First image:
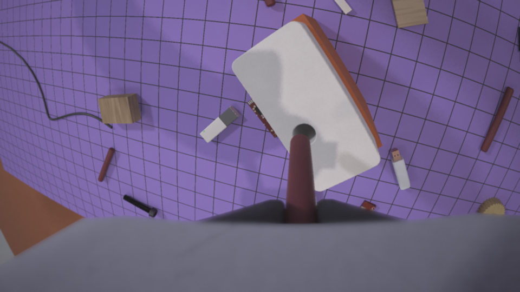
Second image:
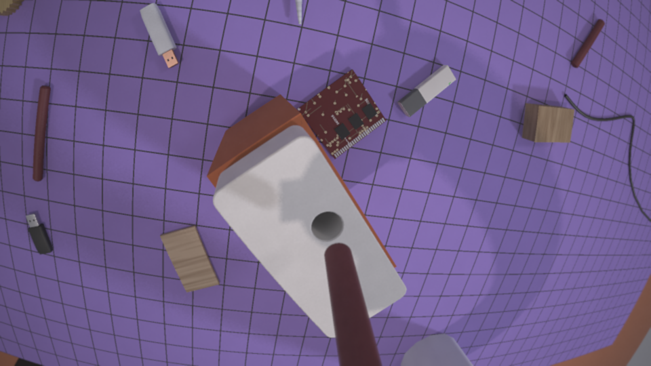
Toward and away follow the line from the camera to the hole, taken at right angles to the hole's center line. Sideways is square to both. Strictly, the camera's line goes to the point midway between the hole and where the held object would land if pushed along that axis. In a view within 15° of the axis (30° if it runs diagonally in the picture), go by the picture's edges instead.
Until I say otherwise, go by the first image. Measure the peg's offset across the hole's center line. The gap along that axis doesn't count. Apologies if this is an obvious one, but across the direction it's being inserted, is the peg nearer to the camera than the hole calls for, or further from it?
nearer

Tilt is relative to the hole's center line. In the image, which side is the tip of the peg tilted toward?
Left

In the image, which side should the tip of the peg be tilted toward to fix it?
Right

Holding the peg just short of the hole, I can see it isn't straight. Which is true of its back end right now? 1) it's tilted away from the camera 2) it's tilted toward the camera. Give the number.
2

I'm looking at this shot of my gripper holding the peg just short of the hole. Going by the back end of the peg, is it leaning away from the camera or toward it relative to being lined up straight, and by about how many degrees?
Toward the camera, 3°

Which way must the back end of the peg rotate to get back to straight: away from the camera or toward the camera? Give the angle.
Away from the camera, 3°

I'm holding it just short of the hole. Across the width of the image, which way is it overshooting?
To the left.
